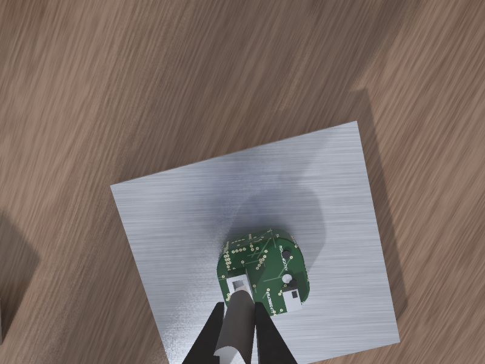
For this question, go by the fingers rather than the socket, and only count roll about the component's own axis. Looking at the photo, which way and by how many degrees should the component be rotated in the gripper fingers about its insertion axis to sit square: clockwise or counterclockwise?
clockwise, 27°
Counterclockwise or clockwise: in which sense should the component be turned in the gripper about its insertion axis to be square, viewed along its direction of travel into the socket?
Clockwise
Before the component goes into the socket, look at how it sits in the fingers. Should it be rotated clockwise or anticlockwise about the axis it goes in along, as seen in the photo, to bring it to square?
It should be rotated clockwise.
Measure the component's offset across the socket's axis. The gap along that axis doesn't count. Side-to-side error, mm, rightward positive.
2.3 mm
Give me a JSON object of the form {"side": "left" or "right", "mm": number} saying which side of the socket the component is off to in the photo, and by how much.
{"side": "right", "mm": 2.3}
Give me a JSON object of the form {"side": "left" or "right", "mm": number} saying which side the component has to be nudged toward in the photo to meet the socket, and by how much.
{"side": "left", "mm": 2.3}
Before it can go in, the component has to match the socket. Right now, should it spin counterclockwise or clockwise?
clockwise
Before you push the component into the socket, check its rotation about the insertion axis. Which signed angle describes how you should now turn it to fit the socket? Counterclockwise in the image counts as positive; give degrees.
-13°
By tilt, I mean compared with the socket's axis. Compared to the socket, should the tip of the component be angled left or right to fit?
Left.
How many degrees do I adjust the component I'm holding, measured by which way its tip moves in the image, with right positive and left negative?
-7°
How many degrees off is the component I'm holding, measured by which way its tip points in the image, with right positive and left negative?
7°
